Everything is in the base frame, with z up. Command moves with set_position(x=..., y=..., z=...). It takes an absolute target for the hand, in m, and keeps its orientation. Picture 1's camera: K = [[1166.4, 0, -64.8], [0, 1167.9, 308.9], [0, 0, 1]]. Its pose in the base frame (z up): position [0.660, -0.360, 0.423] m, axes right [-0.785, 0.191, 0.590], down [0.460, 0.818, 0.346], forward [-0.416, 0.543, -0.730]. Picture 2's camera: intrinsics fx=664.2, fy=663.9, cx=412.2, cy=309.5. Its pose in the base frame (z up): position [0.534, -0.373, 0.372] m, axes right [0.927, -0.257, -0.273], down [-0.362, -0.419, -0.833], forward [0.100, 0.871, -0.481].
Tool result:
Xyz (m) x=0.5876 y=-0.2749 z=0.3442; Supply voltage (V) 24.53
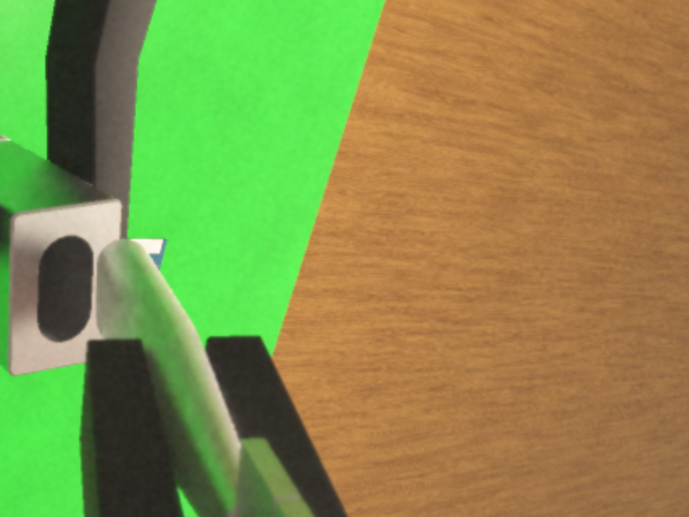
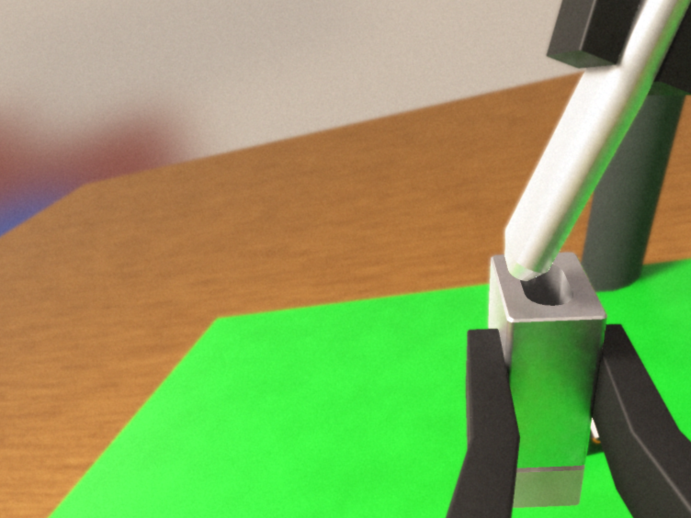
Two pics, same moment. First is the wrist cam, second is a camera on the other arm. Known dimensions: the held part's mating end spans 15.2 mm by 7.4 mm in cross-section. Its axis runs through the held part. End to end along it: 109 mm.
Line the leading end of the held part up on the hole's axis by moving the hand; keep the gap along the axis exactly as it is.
set_position(x=0.5936, y=-0.2742, z=0.3429)

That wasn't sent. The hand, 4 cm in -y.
set_position(x=0.5876, y=-0.3149, z=0.3442)
